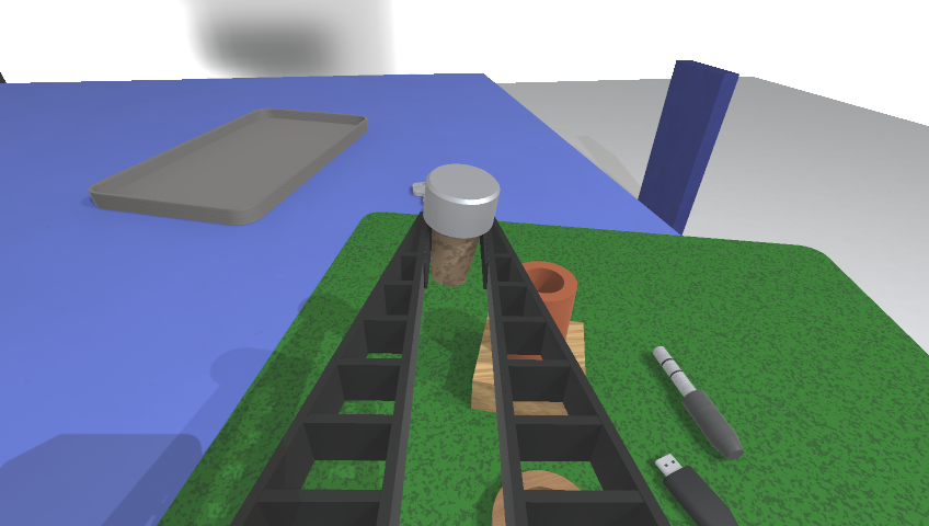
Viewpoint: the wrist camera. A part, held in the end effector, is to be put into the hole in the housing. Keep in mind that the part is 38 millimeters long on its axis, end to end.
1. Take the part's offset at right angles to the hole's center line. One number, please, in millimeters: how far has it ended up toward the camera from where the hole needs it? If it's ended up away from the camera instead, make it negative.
+20.0 mm
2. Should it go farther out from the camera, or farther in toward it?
Farther out from the camera, 20.0 mm.
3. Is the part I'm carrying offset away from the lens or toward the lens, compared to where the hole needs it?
It's offset toward the lens.
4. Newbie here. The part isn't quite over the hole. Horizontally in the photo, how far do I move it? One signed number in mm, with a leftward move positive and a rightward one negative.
-35.8 mm
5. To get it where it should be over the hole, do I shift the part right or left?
right
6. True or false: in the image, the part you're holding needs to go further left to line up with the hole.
False
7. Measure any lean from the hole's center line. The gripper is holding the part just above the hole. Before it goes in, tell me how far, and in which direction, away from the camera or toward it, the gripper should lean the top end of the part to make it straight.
5 degrees, away from the camera
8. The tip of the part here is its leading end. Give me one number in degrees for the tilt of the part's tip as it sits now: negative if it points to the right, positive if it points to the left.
+7°
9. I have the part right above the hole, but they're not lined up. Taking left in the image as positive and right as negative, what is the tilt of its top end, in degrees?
-7°
